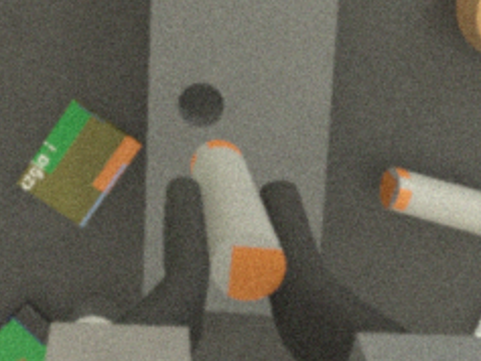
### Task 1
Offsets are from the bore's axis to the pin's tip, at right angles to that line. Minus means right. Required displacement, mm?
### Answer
2 mm

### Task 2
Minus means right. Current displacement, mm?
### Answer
-2 mm

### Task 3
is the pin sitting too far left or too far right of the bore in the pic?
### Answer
too far right

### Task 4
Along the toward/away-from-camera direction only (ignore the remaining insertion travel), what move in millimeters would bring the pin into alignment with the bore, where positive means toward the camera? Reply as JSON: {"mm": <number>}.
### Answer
{"mm": 4}

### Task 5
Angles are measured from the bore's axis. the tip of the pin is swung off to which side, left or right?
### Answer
left
